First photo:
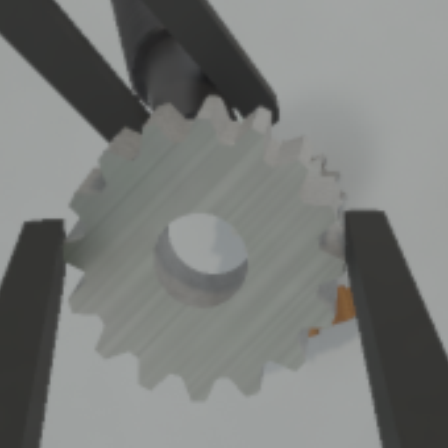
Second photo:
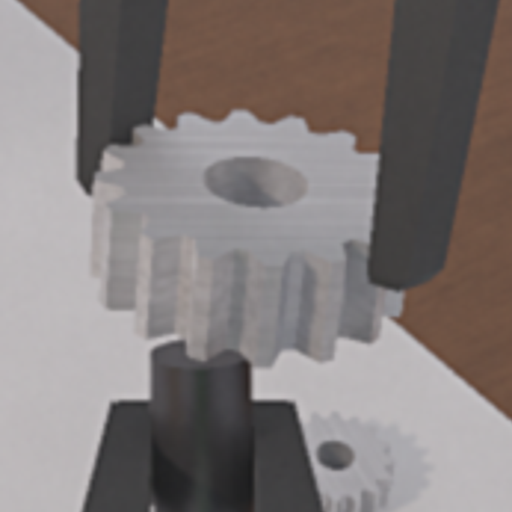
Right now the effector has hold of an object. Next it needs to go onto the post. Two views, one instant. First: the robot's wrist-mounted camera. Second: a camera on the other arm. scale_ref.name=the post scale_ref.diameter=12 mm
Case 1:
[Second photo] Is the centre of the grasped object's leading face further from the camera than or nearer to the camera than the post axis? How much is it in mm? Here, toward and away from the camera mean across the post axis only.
Further, 7.1 mm

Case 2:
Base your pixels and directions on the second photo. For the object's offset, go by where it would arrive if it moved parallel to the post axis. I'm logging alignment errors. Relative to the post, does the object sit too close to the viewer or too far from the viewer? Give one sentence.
It sits too far from the viewer.

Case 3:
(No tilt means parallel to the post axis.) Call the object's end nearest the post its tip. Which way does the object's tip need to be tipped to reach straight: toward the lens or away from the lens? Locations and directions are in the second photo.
Toward the lens, by 18°.

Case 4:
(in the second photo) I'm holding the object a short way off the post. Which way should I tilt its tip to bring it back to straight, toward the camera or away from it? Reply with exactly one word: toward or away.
toward

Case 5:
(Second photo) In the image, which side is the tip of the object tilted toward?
Left

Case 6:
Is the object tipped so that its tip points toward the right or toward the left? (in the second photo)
Its tip points toward the left.

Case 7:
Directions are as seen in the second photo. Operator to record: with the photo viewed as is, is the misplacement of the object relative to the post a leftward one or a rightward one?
Rightward
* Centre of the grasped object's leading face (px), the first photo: [212, 229]
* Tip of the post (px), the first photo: [204, 148]
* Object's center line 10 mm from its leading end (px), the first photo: [203, 253]
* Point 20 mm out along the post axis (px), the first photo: [226, 213]
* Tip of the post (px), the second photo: [200, 352]
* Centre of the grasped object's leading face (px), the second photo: [246, 275]
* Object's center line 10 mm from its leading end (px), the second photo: [253, 202]
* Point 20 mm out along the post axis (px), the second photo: [196, 182]
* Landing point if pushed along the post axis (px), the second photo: [247, 334]
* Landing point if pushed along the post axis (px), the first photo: [205, 206]
